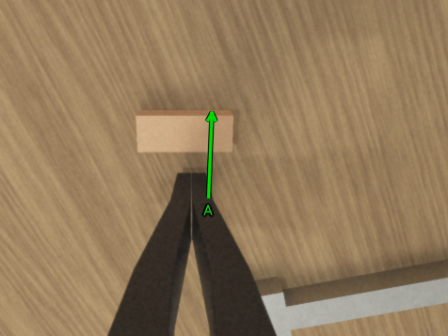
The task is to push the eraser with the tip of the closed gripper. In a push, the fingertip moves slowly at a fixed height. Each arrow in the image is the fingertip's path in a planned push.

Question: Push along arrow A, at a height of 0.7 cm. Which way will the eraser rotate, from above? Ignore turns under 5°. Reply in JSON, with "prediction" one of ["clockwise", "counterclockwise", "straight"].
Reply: {"prediction": "counterclockwise"}
